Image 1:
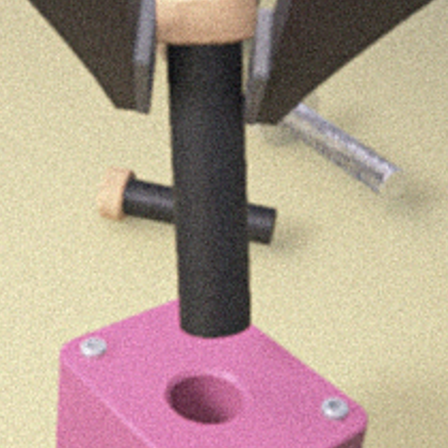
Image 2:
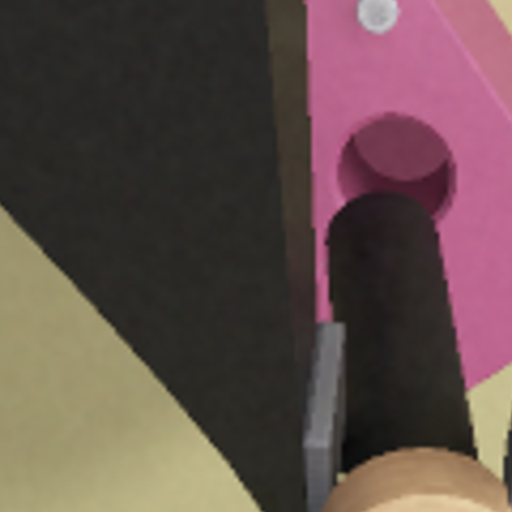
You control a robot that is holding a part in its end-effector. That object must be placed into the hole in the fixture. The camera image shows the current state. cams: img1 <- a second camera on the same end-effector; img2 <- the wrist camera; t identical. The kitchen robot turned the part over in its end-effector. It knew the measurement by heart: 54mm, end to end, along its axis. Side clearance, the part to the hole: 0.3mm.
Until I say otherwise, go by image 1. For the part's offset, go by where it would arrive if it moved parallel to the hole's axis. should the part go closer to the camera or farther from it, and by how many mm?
closer to the camera, 3.8 mm
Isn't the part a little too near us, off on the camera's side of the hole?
No
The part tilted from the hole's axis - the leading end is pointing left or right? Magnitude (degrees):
Right, 9 degrees
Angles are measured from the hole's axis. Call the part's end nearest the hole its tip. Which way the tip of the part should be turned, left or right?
It should be turned to the left.
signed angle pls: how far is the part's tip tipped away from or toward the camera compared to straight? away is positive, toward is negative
-11°
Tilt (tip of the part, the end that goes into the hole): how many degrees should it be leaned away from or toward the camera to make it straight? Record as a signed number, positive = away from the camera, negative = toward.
11°
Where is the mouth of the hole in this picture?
x=207, y=395
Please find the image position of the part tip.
x=215, y=323
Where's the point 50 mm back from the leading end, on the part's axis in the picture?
x=203, y=20
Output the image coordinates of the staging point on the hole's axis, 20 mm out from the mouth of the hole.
x=219, y=294
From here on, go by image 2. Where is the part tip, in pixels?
x=382, y=242
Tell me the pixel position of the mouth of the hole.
x=393, y=177
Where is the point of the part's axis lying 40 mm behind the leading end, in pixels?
x=411, y=472
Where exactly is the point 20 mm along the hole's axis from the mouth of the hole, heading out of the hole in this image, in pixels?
x=381, y=231
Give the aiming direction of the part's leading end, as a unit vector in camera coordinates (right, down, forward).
[-0.14, -0.64, 0.75]
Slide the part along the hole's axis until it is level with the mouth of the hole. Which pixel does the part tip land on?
x=389, y=210
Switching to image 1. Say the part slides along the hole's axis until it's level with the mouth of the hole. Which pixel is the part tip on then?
x=208, y=380
